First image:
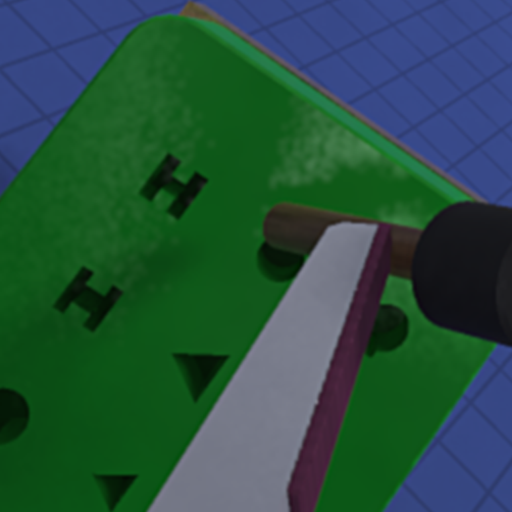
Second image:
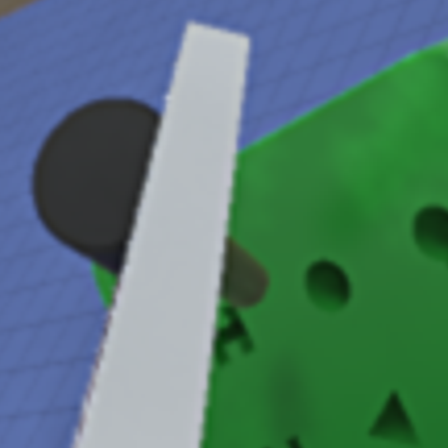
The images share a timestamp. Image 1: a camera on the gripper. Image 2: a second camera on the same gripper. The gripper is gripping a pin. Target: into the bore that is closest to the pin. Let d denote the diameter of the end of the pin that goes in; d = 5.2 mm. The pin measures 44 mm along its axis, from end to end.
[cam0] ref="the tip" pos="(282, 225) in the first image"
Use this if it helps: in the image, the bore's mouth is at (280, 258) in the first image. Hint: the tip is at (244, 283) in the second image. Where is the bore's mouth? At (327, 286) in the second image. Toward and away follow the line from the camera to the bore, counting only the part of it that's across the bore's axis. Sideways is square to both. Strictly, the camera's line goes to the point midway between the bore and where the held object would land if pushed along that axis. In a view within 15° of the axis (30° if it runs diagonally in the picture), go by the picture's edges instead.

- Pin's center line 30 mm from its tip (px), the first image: (449, 262)
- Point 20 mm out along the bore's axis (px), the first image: (271, 289)
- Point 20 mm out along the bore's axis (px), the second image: (225, 352)
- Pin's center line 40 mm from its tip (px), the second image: (122, 186)
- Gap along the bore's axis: 9.4 mm
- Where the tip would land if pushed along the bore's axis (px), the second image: (291, 256)
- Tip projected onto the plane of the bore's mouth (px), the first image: (286, 214)
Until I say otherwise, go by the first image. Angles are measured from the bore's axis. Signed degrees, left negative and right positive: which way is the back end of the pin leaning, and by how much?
+34°
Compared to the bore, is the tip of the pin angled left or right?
Left.
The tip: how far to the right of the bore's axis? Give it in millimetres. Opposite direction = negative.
0.6
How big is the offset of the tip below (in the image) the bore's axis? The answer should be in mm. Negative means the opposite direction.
-5.2
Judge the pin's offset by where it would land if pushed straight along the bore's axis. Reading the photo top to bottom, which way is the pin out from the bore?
Toward the top
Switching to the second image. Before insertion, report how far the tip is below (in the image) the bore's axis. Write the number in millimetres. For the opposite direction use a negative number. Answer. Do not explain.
-4.8
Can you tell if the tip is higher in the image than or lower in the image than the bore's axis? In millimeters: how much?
Higher, 4.8 mm
